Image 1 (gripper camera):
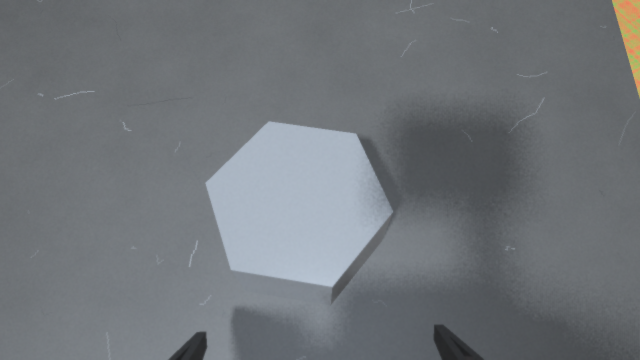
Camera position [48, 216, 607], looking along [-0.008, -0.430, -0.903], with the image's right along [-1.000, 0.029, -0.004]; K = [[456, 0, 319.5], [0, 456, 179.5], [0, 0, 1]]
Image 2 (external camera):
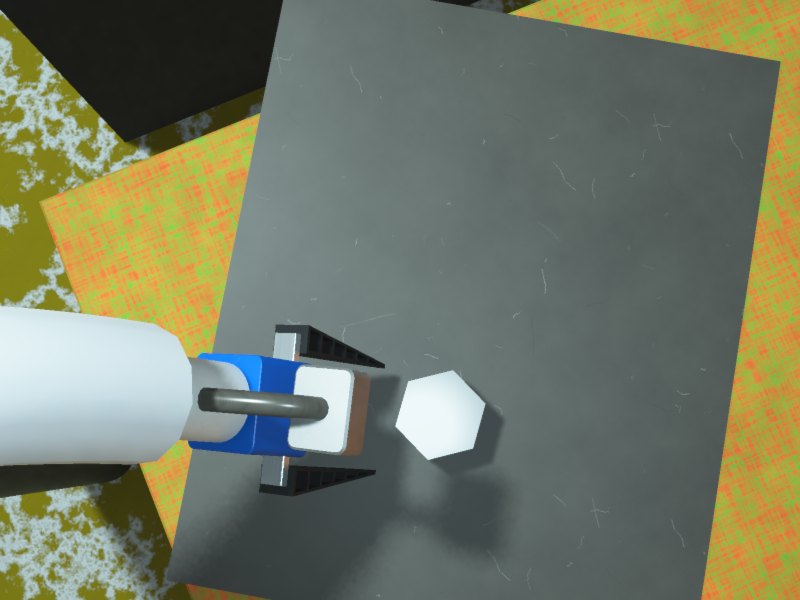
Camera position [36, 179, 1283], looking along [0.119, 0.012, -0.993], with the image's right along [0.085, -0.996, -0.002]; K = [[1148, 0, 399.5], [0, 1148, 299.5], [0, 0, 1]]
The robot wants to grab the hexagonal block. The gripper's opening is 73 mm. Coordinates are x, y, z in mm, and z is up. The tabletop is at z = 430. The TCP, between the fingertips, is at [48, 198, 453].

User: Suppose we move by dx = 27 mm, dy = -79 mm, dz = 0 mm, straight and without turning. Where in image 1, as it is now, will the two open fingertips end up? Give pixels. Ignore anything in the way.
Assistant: [153, 131] and [338, 126]

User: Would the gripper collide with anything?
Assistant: Yes.
